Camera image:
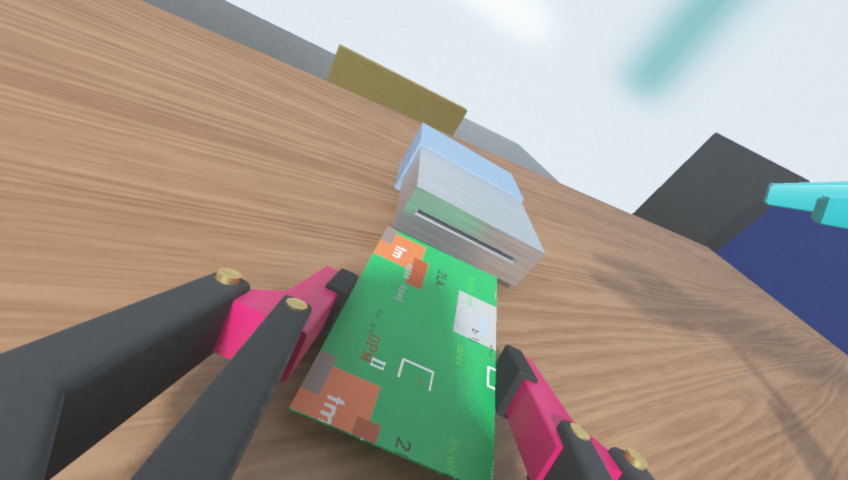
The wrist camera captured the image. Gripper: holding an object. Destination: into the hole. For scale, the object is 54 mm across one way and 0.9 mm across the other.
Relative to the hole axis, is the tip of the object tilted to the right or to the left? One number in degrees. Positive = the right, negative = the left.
9
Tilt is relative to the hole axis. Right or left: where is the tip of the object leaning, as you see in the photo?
right
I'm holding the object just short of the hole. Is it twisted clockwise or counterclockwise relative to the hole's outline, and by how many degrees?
Counterclockwise, 6 degrees.
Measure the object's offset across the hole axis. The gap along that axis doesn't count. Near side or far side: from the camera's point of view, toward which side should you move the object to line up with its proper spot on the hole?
Far side
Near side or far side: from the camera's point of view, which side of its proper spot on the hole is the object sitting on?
Near side
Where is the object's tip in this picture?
[442, 252]
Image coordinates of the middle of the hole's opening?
[468, 237]
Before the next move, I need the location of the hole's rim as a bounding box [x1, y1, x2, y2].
[417, 210, 515, 262]
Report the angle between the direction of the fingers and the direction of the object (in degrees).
25
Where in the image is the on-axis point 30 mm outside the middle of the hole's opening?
[474, 277]
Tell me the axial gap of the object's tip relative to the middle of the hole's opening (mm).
13.1
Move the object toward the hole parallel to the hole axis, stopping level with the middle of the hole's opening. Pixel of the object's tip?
[442, 236]
